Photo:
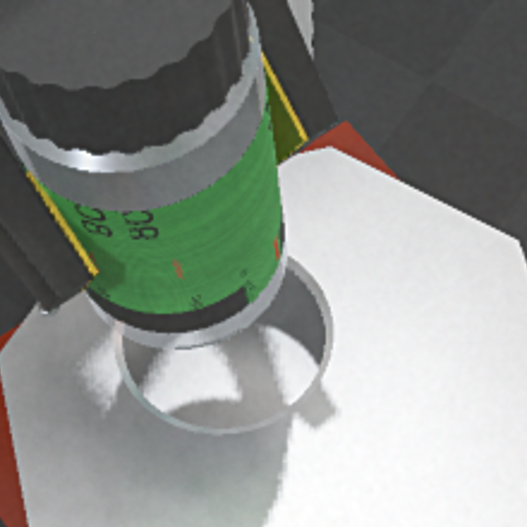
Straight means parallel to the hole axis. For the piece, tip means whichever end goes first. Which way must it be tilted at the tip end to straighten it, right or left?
left

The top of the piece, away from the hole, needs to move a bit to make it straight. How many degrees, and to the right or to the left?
3° to the right

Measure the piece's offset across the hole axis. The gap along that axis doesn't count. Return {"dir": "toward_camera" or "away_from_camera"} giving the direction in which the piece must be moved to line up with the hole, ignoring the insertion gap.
{"dir": "away_from_camera"}

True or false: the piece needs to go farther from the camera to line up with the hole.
True

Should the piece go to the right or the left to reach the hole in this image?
The right
